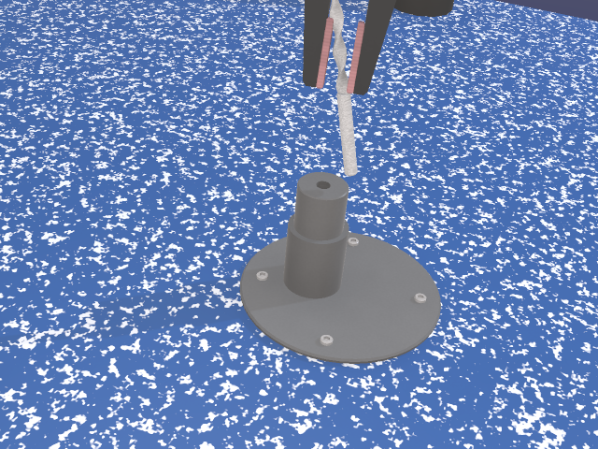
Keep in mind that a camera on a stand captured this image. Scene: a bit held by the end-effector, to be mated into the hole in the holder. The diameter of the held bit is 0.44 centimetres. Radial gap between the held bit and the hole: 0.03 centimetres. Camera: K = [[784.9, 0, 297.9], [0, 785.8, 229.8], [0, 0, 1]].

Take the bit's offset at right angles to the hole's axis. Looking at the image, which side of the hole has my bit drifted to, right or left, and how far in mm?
Right, 8.9 mm
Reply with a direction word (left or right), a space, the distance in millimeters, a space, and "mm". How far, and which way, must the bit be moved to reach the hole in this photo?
left 8.9 mm
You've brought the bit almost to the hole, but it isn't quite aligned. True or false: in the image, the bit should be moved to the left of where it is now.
True
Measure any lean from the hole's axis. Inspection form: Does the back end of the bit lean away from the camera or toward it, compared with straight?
The back end leans 4° away from the camera.
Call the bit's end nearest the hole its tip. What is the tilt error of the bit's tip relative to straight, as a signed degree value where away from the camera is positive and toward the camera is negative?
-4°
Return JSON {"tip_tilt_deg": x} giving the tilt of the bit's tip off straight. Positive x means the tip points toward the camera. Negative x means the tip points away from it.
{"tip_tilt_deg": 4}
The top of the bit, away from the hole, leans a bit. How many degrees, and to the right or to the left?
12° to the left
